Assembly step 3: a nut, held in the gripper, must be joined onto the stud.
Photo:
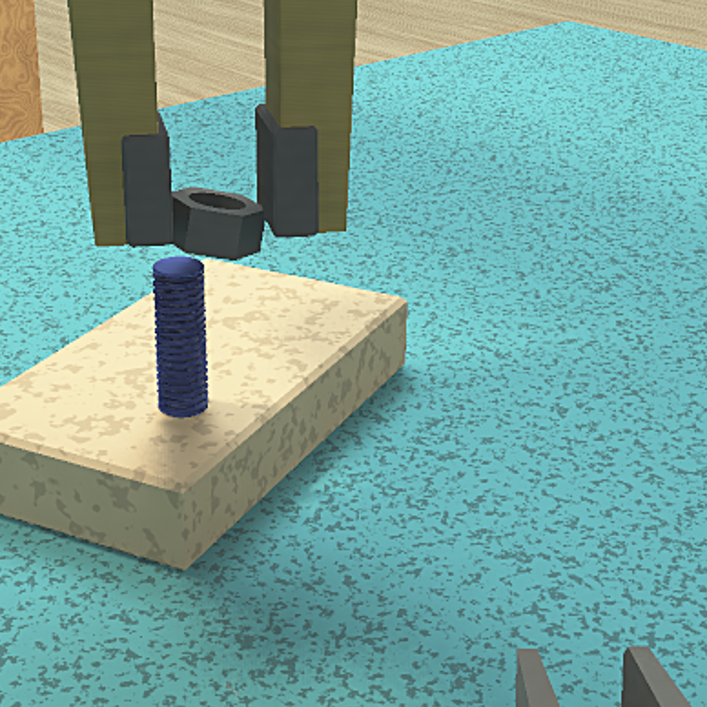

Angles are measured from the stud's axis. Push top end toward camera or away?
toward
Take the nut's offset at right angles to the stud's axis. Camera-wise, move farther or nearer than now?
Farther
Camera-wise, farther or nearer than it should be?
Nearer
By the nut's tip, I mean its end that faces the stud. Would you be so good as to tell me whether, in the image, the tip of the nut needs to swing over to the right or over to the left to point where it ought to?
It needs to swing 11° over to the right.
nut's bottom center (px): [209, 245]
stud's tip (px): [178, 265]
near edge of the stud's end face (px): [178, 274]
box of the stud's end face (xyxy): [152, 255, 203, 274]
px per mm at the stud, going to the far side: 2.5
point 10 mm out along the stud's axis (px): [175, 201]
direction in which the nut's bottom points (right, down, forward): [-0.18, 0.94, 0.29]
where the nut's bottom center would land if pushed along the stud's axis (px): [210, 269]
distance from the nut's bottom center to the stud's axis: 5.3 mm
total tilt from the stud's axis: 12 degrees
